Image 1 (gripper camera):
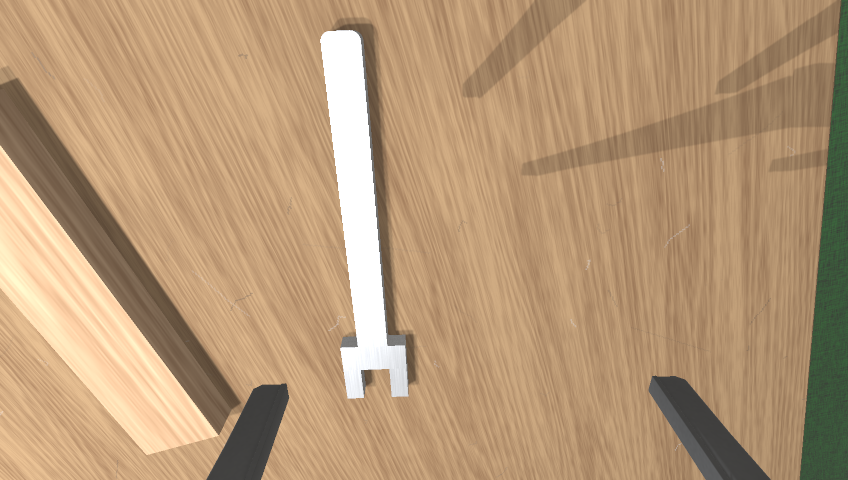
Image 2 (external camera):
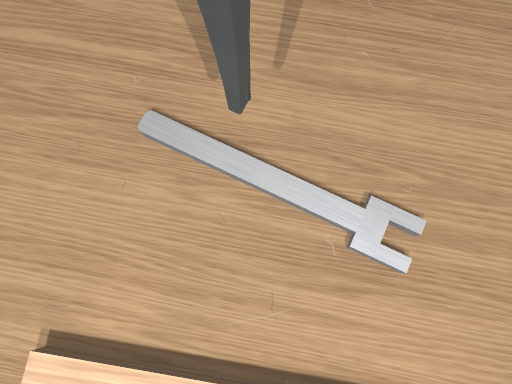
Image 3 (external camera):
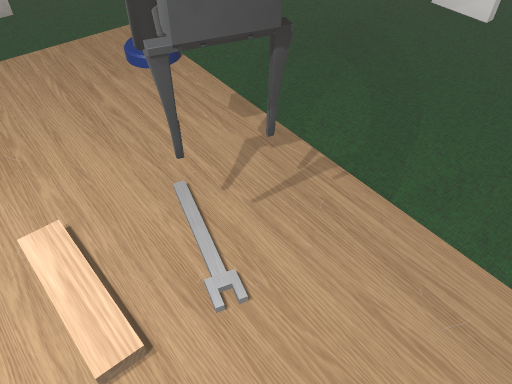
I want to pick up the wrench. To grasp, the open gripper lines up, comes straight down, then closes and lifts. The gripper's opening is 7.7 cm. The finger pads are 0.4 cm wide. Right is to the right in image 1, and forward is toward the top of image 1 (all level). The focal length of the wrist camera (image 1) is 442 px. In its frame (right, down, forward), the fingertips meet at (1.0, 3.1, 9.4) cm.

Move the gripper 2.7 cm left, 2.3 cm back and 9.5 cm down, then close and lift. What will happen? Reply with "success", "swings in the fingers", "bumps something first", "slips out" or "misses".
success

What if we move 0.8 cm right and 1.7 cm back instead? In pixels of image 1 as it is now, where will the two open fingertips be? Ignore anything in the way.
(332, 447) and (666, 439)

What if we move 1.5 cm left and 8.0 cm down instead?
(303, 234) and (508, 230)
